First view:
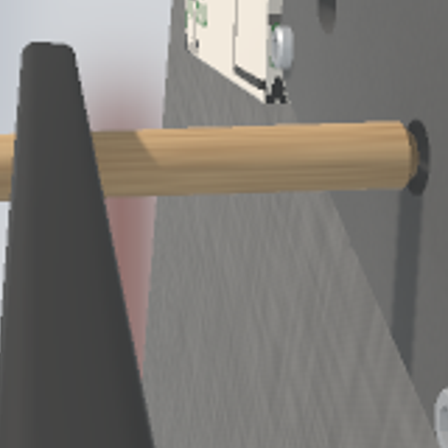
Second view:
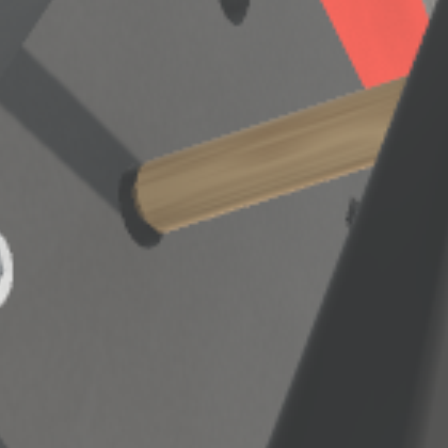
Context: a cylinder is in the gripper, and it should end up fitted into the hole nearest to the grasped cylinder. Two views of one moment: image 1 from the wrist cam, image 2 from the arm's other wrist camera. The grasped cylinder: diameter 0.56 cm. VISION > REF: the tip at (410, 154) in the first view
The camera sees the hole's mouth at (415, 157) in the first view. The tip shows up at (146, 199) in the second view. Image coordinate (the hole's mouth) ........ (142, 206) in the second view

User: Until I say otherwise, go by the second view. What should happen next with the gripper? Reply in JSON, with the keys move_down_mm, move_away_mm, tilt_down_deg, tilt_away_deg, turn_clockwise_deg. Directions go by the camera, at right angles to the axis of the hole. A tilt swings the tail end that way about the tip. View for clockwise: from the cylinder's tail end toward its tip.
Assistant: {"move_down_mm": 0.4, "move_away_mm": -0.5, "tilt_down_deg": 2, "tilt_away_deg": 2, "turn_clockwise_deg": 0}
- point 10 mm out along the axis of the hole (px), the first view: (296, 156)
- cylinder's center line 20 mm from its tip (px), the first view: (172, 162)
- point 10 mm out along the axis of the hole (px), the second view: (260, 172)
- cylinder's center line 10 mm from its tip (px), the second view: (261, 162)
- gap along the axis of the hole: 0 mm
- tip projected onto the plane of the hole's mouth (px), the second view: (144, 200)
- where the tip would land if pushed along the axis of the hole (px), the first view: (413, 154)
